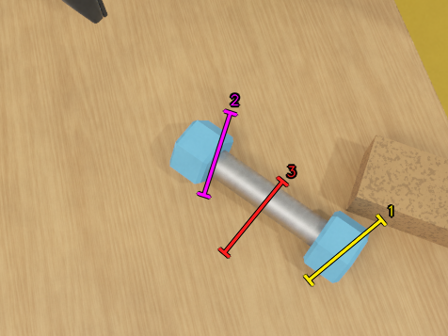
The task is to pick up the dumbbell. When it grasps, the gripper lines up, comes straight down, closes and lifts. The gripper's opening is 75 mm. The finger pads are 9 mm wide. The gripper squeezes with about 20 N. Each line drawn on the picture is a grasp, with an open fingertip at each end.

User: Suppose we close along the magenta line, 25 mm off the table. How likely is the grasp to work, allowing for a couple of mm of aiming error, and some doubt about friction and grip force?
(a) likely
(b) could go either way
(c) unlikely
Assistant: c
